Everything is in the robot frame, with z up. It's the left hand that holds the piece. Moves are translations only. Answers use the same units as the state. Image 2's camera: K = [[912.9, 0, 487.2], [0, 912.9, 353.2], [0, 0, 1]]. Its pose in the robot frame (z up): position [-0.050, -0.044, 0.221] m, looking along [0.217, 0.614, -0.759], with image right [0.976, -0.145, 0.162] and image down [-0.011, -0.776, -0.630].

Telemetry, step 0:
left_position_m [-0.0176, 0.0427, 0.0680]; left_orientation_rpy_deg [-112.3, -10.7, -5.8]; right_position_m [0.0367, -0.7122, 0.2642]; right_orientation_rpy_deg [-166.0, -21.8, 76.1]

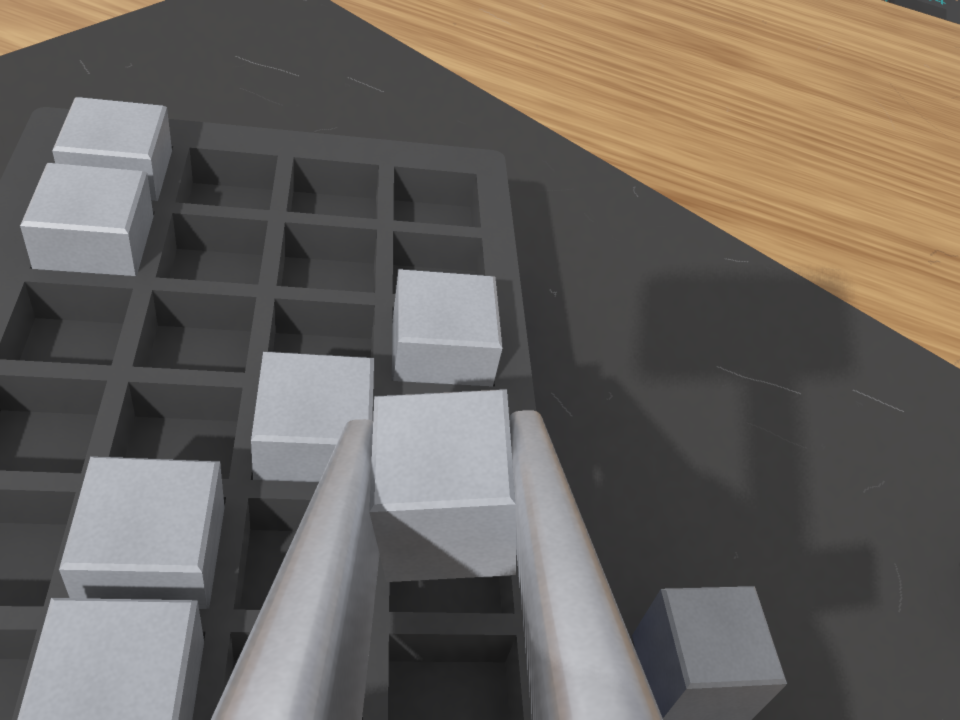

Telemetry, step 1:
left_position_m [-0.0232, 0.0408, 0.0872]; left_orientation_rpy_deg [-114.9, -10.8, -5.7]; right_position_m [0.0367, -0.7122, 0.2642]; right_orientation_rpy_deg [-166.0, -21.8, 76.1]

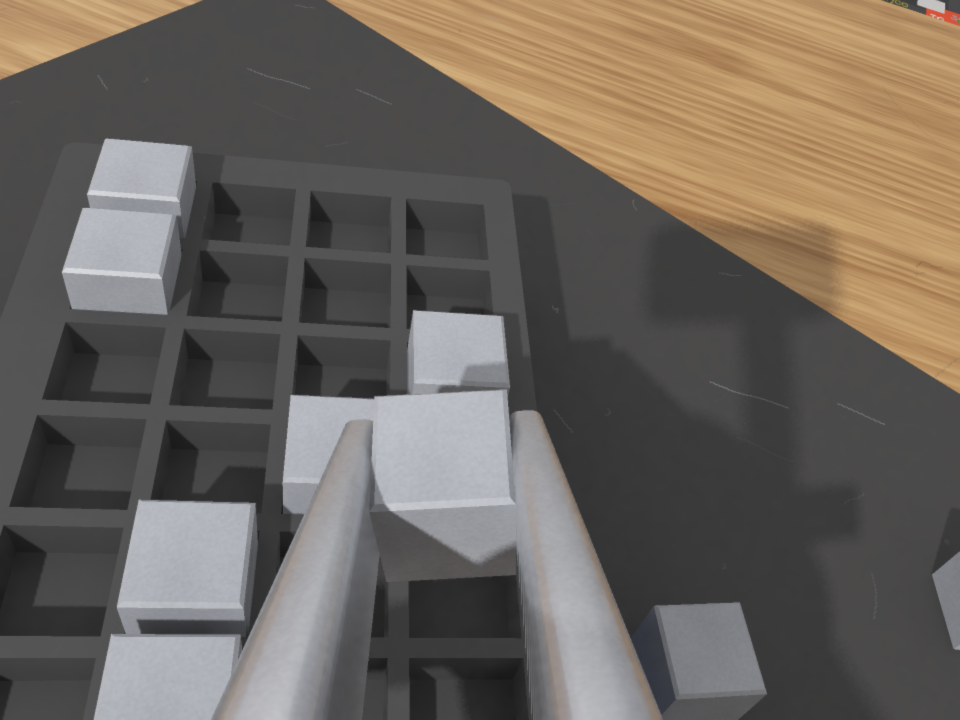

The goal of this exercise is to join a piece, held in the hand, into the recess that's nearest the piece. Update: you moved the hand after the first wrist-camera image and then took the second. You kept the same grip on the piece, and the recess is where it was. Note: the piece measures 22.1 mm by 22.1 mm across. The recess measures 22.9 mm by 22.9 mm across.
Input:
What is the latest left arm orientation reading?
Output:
[-114.9, -10.8, -5.7]

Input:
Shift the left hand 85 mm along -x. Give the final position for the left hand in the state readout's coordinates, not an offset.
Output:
[-0.1082, 0.0408, 0.0872]

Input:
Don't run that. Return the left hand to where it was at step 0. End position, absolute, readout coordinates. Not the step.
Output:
[-0.0176, 0.0427, 0.0680]
